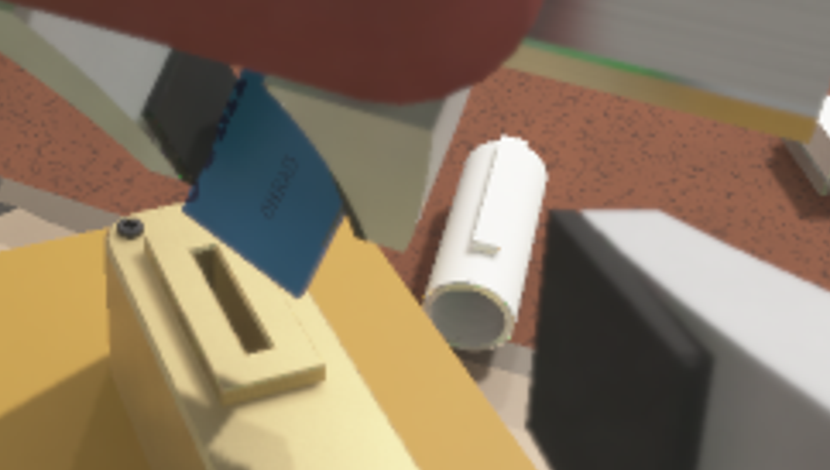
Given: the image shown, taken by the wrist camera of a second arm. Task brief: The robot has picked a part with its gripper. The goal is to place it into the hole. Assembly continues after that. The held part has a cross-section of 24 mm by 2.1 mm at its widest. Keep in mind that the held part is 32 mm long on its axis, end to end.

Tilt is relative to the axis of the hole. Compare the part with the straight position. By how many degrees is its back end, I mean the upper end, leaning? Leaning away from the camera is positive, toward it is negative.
+6°

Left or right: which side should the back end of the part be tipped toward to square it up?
Left

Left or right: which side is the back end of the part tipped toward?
Right

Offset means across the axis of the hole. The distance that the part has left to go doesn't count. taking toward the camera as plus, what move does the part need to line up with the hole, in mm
-5.2 mm

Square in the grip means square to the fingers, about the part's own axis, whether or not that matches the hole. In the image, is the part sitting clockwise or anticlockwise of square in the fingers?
clockwise

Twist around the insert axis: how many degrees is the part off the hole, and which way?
32°, counterclockwise

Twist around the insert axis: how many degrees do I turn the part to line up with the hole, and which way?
32°, clockwise

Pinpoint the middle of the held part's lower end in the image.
(240, 253)

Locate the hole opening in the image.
(229, 296)

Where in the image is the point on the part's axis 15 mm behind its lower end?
(276, 177)

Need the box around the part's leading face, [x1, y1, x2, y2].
[180, 208, 303, 300]

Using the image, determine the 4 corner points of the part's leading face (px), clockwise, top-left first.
(180, 211), (187, 208), (303, 296), (296, 300)

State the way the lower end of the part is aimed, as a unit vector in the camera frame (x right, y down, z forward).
[-0.32, 0.79, 0.52]

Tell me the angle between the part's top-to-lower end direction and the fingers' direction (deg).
47

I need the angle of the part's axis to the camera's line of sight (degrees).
58

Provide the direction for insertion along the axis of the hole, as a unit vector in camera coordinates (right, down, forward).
[0.02, 0.79, 0.61]

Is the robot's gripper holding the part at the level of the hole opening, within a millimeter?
No

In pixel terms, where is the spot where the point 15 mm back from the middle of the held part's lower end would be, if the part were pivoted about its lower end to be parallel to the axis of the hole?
(243, 177)

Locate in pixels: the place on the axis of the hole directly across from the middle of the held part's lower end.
(231, 231)

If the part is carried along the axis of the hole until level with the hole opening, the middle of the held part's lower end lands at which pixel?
(238, 318)

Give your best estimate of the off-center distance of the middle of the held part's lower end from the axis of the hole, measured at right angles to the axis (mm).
5.4
